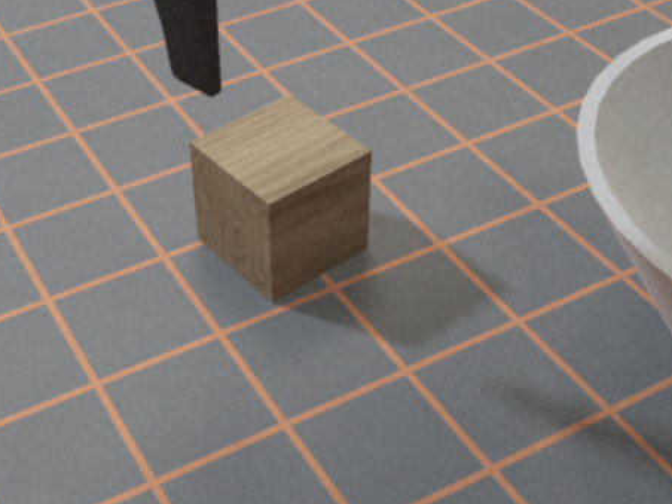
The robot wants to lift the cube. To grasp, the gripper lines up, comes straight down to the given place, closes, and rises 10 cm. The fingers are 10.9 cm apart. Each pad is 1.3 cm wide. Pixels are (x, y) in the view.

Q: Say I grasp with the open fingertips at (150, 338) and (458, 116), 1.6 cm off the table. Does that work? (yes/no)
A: yes
